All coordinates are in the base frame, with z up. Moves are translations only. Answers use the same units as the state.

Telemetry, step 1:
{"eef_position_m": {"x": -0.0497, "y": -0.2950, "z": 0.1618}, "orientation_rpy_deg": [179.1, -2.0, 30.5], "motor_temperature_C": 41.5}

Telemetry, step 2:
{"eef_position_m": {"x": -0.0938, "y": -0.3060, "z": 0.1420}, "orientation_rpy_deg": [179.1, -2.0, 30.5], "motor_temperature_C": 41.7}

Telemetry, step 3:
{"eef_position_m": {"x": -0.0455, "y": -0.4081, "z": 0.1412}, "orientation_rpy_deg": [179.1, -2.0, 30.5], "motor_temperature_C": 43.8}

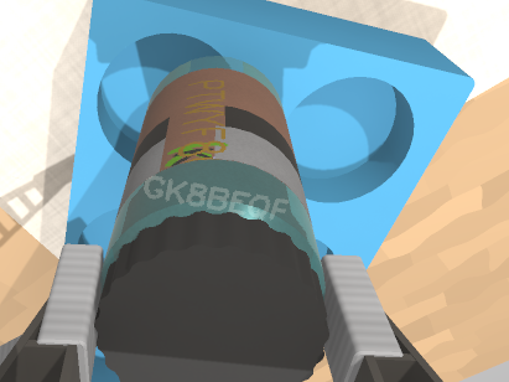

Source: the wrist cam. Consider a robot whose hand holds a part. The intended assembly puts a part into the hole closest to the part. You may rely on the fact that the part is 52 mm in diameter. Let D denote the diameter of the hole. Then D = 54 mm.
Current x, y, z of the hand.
{"x": -0.0455, "y": -0.4081, "z": 0.1412}
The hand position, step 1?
{"x": -0.0497, "y": -0.2950, "z": 0.1618}
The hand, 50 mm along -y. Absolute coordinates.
{"x": -0.0455, "y": -0.4581, "z": 0.1412}
